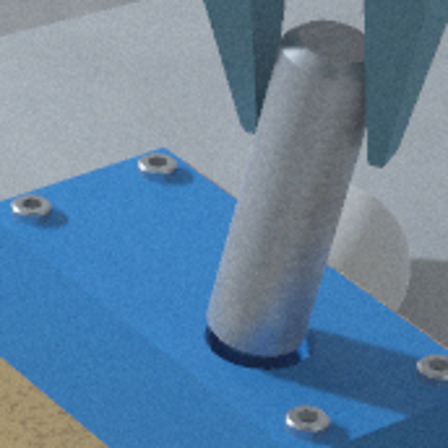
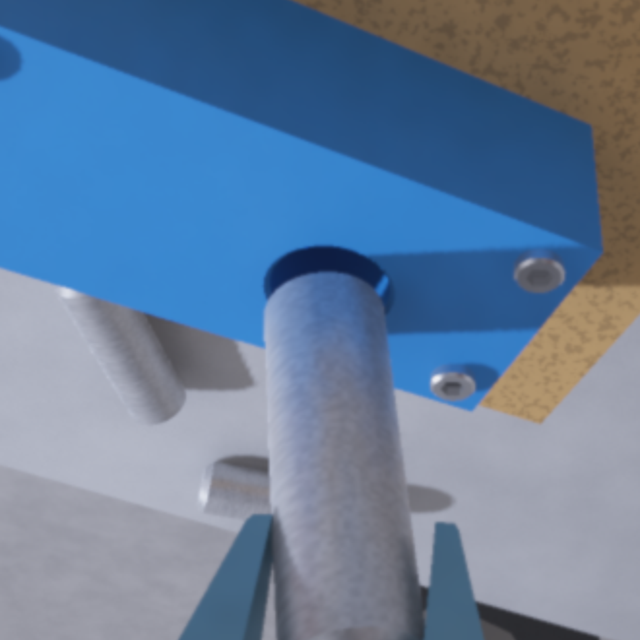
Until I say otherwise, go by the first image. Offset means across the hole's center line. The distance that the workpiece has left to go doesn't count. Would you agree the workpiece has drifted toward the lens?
Yes
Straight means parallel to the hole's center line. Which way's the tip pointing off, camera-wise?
Away from the camera.
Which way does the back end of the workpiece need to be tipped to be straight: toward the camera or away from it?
The back end needs to be tipped away from the camera.
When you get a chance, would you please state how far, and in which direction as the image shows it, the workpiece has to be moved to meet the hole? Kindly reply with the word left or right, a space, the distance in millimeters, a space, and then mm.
right 1.1 mm
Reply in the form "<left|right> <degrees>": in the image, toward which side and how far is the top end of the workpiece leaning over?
right 9
